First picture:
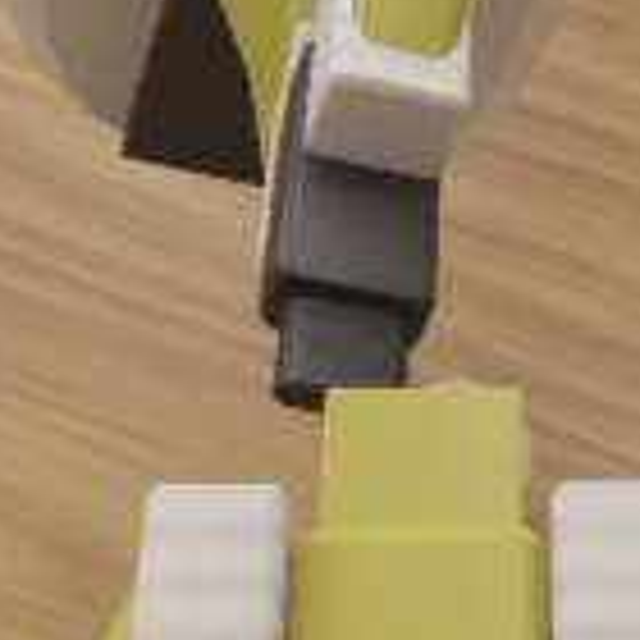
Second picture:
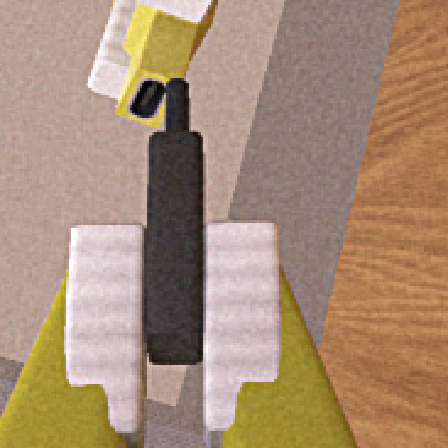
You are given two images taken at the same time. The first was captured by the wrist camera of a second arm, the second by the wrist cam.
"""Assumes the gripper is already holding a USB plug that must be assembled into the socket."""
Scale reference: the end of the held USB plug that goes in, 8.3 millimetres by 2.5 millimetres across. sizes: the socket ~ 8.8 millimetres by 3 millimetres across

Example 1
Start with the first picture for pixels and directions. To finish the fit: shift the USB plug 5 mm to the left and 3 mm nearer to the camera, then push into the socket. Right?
No. That move goes the wrong way. Tilt the USB plug's tail end 13° nearer to the camera, pivoting on its tip. Twist it 18° clockwise, as seen from its tail end. Move the USB plug 5 mm to the right and 3 mm nearer to the camera. Then slide it straight in.

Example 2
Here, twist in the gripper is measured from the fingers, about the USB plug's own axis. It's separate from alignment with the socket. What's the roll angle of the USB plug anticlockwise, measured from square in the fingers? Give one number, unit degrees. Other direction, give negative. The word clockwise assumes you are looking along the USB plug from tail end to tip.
0
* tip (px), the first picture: (339, 406)
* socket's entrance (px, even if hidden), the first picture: (425, 409)
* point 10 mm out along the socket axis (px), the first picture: (429, 257)
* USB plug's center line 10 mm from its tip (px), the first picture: (349, 278)
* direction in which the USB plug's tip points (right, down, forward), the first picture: [0.02, 0.60, -0.80]
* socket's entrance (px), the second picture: (148, 98)
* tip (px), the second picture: (178, 95)
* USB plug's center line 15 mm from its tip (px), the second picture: (176, 221)
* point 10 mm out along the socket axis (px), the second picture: (126, 173)
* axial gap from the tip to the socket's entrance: 1 mm
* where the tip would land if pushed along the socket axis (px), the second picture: (180, 84)
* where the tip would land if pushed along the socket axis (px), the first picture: (338, 428)

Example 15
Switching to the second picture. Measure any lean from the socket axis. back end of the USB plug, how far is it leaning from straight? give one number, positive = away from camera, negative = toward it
+2°

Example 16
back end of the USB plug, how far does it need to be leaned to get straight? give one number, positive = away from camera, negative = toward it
-2°
